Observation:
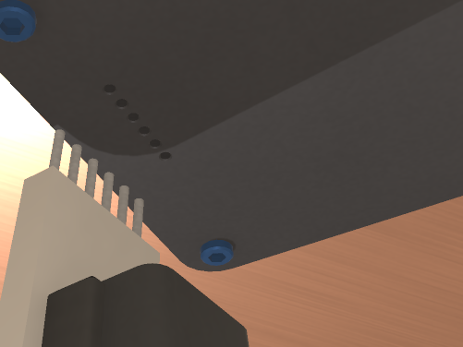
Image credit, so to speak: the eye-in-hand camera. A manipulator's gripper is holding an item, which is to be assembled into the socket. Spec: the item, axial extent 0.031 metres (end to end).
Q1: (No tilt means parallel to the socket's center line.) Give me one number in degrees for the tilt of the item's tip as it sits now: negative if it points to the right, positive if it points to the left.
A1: -4°

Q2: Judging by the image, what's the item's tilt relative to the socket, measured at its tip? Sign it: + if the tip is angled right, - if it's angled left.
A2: 4°

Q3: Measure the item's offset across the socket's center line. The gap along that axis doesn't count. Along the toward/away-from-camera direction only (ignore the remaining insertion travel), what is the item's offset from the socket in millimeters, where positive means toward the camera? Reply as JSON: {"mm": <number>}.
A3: {"mm": 3}

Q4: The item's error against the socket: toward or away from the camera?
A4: Toward

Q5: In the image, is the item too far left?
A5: Yes

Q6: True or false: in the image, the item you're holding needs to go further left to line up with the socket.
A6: False

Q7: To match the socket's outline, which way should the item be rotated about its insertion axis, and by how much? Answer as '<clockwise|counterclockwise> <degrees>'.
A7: clockwise 8

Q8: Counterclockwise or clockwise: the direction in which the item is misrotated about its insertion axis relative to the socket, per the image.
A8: counterclockwise

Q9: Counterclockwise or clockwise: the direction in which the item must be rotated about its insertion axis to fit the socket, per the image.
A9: clockwise
